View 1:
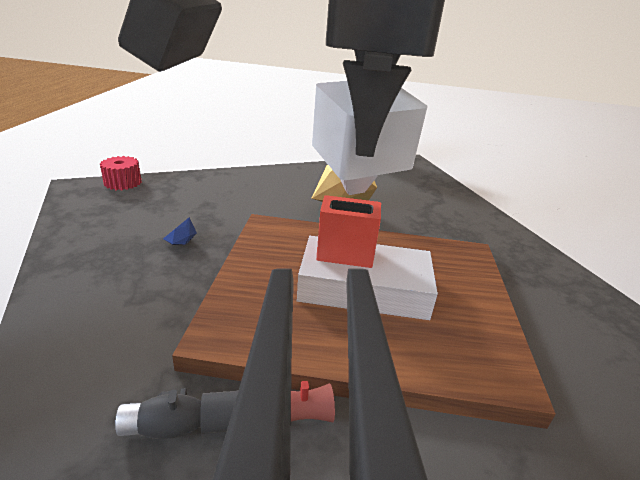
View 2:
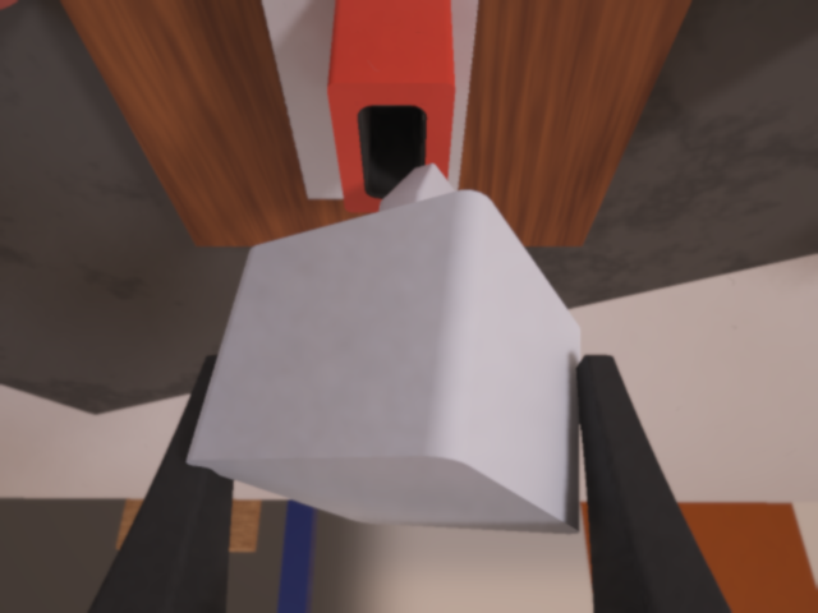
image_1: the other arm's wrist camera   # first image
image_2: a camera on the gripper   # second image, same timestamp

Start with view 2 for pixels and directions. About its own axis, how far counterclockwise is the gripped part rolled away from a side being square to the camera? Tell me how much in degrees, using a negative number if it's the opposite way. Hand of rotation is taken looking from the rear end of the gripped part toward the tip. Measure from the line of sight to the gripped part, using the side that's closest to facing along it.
+34

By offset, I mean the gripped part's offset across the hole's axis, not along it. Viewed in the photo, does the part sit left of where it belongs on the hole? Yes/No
No

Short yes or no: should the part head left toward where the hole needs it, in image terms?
Yes

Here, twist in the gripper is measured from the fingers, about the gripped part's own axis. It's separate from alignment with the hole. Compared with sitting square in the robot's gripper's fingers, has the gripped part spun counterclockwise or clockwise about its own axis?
counterclockwise

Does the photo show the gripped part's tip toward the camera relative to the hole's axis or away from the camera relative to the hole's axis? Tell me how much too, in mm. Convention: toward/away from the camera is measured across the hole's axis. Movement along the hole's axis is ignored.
away, 1.2 mm

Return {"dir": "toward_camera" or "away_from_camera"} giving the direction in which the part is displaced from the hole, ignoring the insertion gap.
{"dir": "away_from_camera"}

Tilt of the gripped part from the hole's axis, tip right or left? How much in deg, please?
right, 8 degrees

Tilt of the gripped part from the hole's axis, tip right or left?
right

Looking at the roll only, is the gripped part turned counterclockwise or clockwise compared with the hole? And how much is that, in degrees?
counterclockwise, 31 degrees
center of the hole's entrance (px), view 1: (351, 206)
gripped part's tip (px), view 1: (355, 191)
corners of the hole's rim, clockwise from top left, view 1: (332, 200), (372, 205), (371, 213), (330, 208)
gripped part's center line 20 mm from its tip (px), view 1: (359, 162)
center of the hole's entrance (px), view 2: (393, 156)
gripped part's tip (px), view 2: (437, 184)
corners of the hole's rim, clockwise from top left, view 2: (359, 107), (423, 107), (421, 196), (368, 196)
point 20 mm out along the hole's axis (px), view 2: (392, 240)
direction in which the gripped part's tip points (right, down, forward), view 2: [0.13, -0.88, 0.45]
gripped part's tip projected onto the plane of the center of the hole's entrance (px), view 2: (436, 160)
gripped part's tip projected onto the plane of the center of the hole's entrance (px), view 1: (354, 200)
